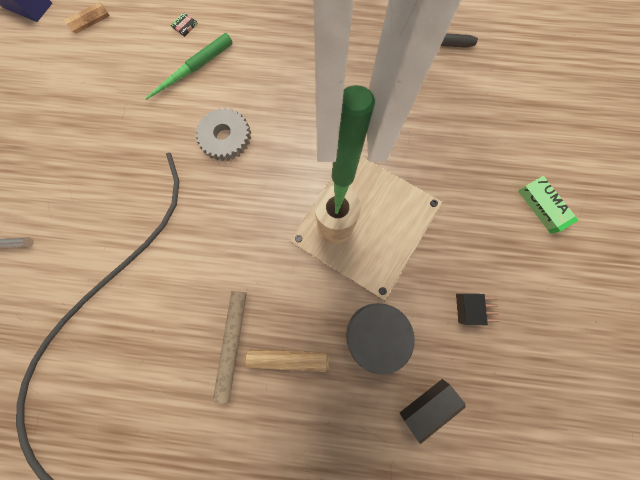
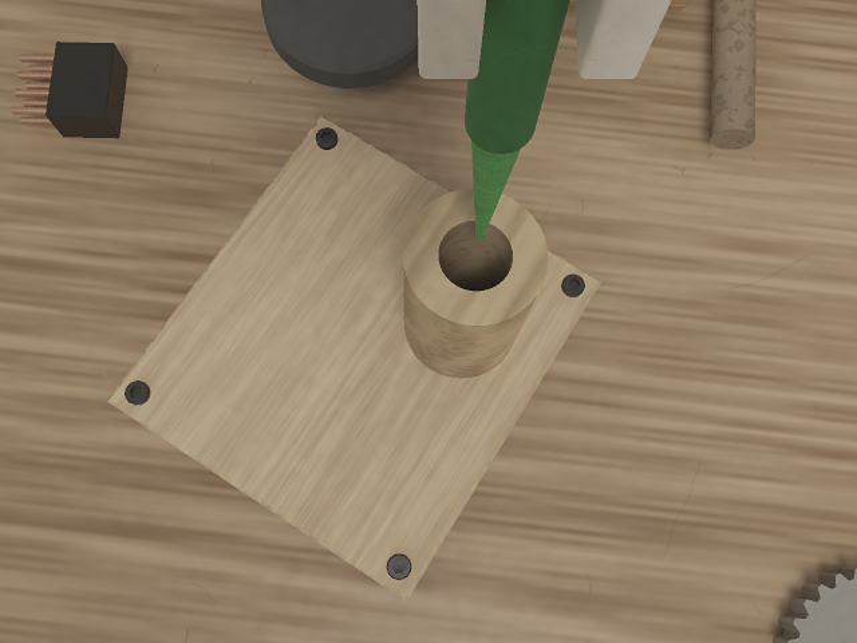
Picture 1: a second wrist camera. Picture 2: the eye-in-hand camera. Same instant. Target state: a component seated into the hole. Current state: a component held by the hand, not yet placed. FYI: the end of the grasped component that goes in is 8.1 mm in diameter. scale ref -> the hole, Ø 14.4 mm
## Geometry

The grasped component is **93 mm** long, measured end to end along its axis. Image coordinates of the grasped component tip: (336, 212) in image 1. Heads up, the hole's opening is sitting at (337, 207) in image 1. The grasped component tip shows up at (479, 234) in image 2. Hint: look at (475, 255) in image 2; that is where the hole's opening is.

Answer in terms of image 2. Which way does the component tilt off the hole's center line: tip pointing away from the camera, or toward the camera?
away
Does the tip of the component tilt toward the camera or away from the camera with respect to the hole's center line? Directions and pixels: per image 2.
away
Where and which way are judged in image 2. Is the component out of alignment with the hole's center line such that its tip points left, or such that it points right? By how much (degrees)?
1 deg right
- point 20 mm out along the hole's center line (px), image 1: (339, 195)
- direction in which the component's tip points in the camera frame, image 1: [0.00, 0.23, 0.97]
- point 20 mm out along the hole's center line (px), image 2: (484, 214)
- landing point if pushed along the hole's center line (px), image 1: (336, 213)
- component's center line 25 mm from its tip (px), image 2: (488, 184)
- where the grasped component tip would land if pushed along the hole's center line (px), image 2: (479, 236)
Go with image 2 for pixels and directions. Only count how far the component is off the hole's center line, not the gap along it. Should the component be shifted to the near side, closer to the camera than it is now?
Yes
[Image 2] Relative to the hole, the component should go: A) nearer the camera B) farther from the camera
A
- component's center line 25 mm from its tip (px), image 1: (339, 196)
